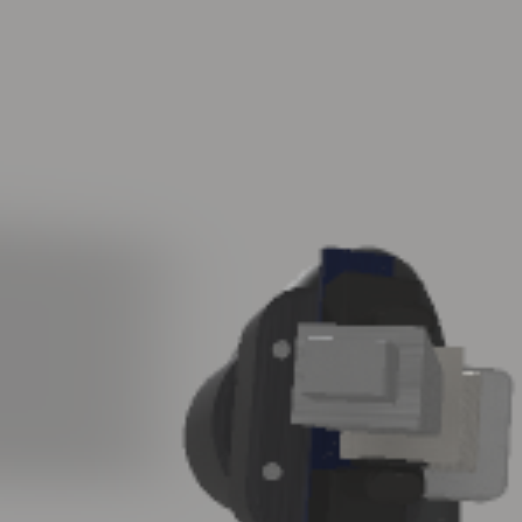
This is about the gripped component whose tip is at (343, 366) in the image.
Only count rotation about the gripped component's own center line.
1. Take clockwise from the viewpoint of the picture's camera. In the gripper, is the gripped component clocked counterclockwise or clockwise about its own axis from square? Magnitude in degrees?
0°
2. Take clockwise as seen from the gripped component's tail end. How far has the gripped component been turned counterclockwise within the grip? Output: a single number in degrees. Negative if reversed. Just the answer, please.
0
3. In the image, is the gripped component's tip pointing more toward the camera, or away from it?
toward
